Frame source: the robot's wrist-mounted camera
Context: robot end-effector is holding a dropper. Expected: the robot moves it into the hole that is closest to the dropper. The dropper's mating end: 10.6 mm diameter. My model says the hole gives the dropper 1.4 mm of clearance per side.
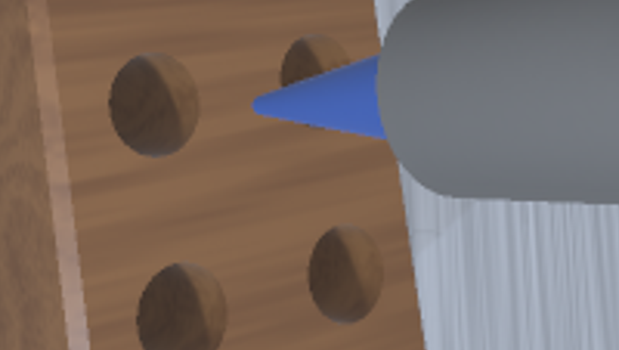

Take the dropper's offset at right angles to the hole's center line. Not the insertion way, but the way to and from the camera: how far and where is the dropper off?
2.2 mm too far from the camera

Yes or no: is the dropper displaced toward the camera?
No

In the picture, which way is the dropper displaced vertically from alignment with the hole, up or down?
Down

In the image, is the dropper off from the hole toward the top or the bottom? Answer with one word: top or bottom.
bottom

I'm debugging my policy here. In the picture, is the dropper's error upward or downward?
Downward
